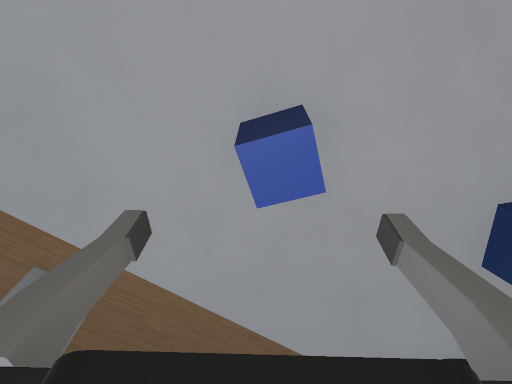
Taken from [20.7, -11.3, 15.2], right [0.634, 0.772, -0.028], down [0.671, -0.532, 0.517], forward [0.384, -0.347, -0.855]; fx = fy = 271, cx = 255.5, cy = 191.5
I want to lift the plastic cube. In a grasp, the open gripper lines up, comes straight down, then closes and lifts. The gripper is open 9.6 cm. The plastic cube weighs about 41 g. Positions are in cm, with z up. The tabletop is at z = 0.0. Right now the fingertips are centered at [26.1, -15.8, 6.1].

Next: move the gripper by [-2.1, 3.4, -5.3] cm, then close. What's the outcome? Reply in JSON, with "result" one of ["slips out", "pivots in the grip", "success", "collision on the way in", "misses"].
{"result": "slips out"}
